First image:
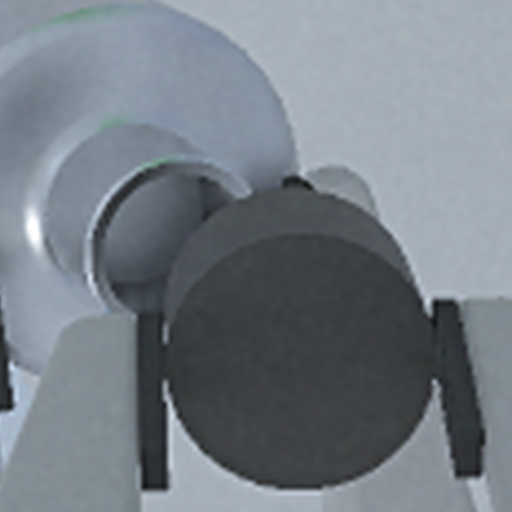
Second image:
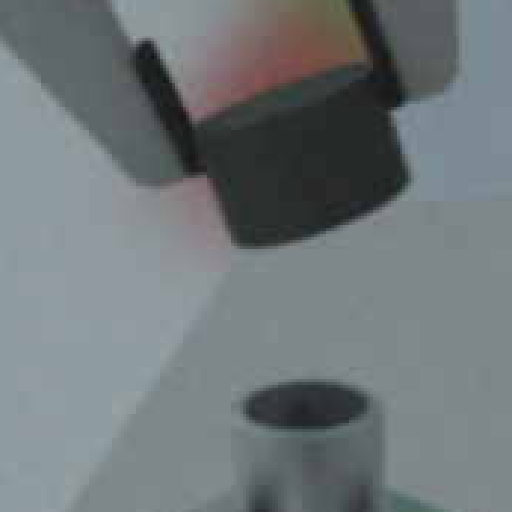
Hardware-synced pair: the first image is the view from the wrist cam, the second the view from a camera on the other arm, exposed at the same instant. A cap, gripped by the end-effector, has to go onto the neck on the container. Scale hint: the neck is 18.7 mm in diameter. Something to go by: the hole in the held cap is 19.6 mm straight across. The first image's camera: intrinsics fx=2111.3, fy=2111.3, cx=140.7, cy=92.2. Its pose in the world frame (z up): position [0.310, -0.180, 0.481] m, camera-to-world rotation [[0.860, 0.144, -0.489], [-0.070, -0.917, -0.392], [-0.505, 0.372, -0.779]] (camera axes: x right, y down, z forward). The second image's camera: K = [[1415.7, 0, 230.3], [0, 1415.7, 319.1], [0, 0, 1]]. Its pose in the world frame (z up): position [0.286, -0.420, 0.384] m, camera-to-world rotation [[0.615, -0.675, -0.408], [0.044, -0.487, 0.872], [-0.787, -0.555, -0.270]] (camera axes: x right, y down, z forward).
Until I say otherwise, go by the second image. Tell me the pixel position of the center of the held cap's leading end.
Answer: (321, 209)
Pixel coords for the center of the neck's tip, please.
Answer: (306, 405)
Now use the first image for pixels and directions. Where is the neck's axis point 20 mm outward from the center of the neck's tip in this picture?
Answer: (248, 308)
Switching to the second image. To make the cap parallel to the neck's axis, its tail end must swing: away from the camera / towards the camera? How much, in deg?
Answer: Towards, 1°
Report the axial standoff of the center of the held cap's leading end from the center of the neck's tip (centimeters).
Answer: 2.4 cm
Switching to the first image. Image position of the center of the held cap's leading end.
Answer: (290, 309)
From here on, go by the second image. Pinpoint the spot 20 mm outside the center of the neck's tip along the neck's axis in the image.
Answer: (301, 246)
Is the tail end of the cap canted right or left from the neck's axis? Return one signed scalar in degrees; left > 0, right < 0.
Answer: 18
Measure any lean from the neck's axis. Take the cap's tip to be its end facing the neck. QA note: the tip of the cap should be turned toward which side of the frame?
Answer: Left
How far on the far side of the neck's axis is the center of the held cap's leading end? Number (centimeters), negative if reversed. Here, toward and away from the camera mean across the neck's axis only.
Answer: 0.1
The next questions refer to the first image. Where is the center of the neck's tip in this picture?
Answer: (177, 249)
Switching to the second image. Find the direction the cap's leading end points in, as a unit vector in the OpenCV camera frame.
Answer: [0.35, 0.90, 0.28]
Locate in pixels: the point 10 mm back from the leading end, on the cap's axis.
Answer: (292, 129)
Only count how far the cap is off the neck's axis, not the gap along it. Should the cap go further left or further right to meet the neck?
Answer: left
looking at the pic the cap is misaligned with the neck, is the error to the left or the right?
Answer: to the right
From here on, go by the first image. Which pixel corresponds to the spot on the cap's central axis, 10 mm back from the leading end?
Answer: (298, 348)
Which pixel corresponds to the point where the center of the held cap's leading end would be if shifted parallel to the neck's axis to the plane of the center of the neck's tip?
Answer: (200, 238)
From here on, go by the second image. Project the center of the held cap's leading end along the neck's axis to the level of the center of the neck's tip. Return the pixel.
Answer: (327, 402)
